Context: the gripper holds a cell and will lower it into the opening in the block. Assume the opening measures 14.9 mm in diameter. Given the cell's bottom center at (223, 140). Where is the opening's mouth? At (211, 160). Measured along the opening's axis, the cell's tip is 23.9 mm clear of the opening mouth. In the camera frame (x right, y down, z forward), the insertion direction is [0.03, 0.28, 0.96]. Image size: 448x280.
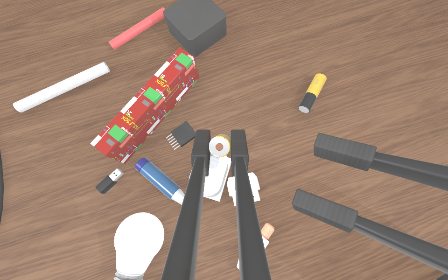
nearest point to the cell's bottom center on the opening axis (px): (208, 155)
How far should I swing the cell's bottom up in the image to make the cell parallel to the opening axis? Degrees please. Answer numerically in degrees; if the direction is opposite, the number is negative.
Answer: -20
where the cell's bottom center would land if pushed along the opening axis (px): (224, 147)
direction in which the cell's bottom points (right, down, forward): [0.05, -0.07, 1.00]
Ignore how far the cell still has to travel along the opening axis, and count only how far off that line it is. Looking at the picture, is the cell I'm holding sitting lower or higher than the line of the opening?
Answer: higher
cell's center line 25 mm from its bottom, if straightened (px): (222, 132)
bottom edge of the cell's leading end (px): (223, 149)
